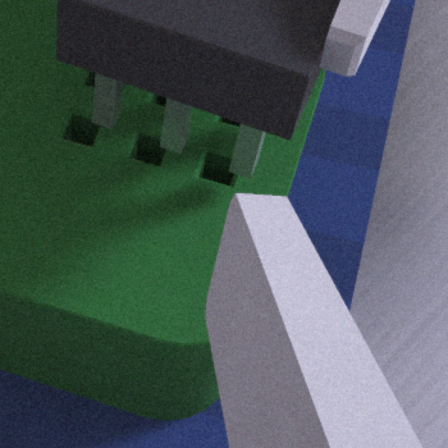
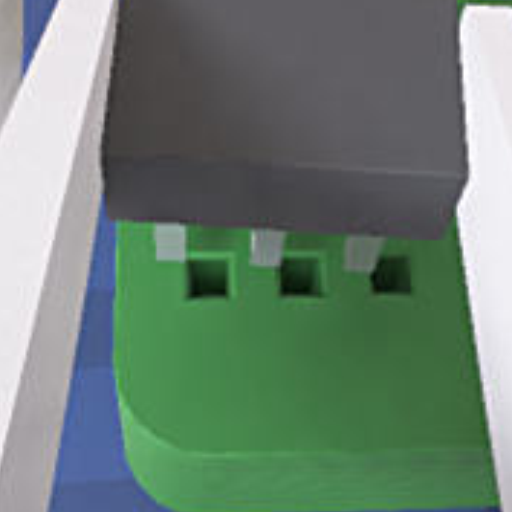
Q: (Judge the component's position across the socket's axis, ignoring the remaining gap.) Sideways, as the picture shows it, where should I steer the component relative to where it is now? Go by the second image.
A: Further right
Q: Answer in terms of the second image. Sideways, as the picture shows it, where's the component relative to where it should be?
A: Too far left
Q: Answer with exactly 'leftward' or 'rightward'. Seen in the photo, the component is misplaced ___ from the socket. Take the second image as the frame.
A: leftward
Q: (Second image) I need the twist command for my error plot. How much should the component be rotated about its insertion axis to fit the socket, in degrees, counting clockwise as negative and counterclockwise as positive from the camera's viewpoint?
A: 5°
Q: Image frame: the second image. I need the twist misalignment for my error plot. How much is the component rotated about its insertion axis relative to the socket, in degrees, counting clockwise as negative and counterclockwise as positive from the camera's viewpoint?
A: -5°
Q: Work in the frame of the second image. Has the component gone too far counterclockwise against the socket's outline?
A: No
